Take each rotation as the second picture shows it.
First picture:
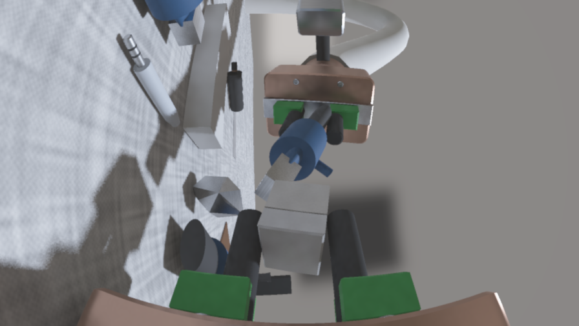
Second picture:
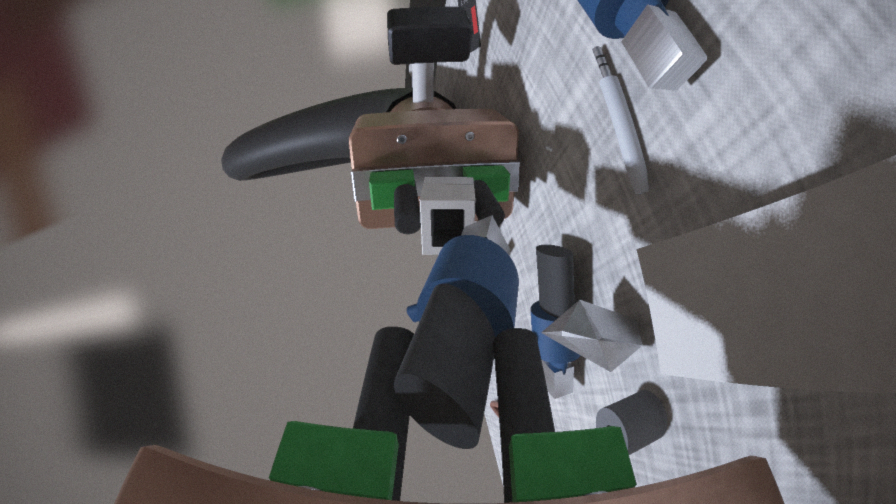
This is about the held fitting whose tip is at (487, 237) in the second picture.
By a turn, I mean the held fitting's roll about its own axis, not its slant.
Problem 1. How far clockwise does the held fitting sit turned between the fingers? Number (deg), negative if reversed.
-30
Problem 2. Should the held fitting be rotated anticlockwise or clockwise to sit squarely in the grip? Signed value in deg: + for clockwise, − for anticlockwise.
+30
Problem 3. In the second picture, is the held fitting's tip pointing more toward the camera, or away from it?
away
